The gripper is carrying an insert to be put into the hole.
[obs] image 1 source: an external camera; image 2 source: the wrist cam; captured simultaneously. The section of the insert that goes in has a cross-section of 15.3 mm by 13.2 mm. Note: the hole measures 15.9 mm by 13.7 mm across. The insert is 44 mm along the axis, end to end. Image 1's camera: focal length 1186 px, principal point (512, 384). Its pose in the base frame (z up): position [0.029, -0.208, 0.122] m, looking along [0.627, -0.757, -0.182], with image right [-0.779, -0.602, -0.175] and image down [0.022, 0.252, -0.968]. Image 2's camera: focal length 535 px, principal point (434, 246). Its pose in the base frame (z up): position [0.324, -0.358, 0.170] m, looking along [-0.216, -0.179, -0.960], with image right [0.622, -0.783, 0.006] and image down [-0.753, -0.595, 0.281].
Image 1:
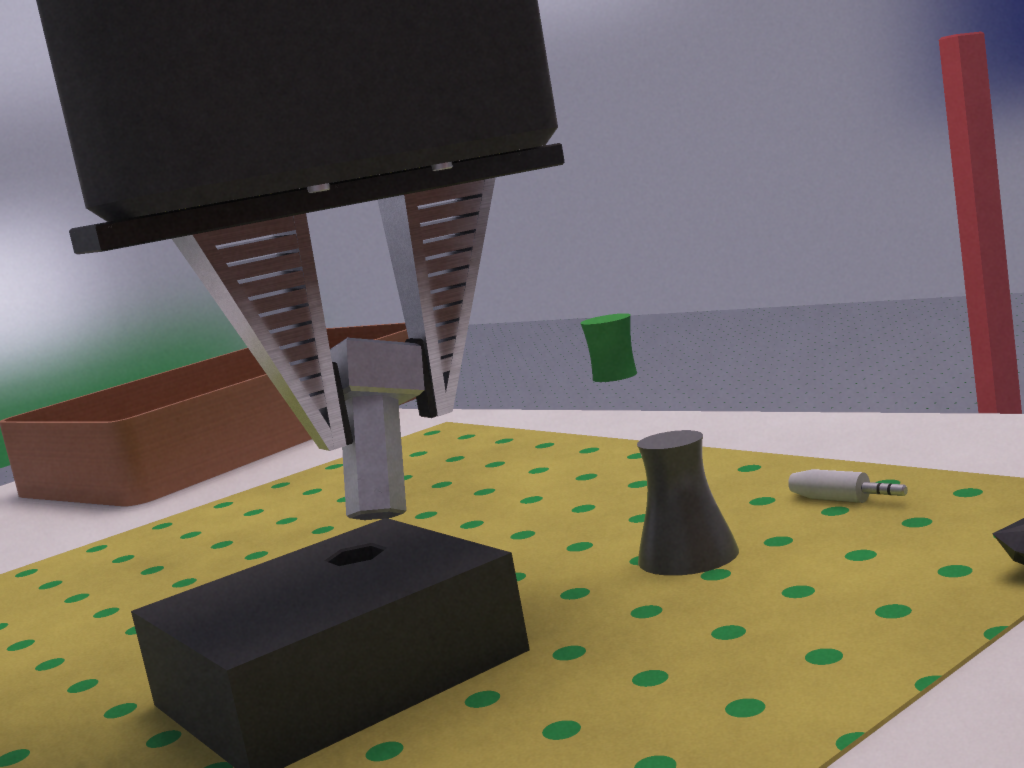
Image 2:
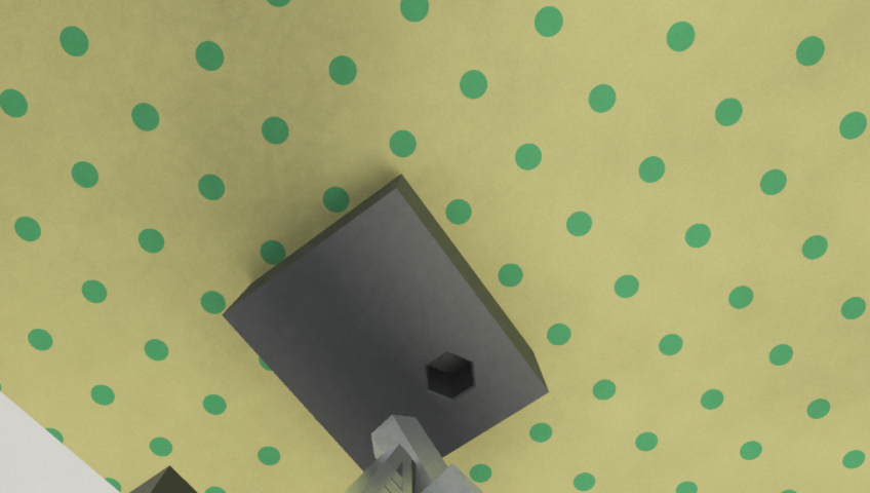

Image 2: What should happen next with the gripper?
Tilt the insert's rear end 25° left and 4° closer to the camera, pivoting on its tip. Shift the insert 15.7 mm right and 10.6 mm closer to the camera. Then slide it straight in.
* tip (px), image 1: (376, 516)
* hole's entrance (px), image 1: (355, 554)
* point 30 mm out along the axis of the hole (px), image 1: (333, 447)
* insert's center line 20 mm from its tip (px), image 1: (371, 439)
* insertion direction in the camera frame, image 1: [0.17, 0.97, 0.18]
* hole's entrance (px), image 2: (449, 376)
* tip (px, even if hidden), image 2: (394, 434)
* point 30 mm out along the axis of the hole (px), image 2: (453, 439)
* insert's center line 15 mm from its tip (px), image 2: (414, 470)
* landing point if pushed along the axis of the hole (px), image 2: (397, 406)
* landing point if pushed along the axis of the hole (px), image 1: (387, 567)
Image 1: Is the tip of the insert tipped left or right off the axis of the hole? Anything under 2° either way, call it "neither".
left
